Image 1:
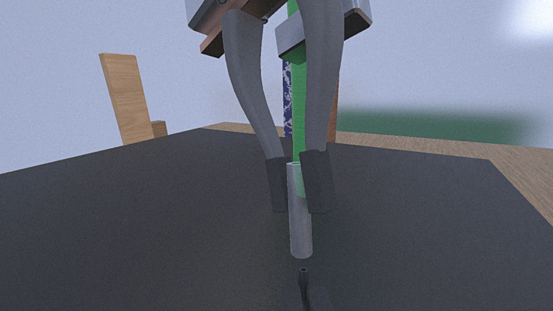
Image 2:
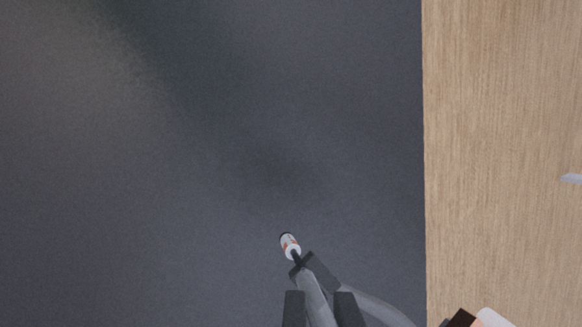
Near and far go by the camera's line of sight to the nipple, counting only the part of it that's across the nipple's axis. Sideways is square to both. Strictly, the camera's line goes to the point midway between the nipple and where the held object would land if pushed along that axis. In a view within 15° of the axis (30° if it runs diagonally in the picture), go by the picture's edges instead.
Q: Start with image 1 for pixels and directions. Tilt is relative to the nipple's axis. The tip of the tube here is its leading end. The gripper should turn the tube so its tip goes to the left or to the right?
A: So the tip goes to the left.

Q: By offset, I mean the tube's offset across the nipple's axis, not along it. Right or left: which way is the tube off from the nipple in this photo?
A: It's off to the left.
